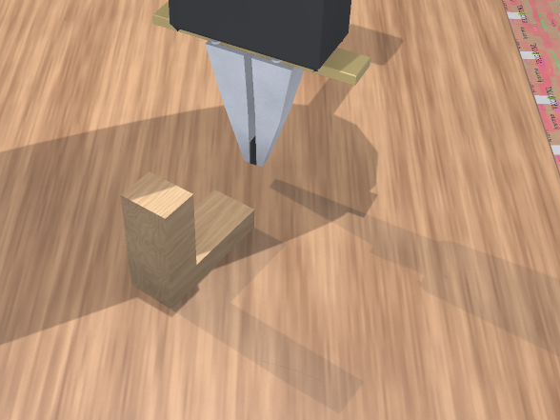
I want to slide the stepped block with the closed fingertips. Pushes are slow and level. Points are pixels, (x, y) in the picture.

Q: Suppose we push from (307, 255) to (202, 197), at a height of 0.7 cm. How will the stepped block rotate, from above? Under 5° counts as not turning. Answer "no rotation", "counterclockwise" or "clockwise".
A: counterclockwise
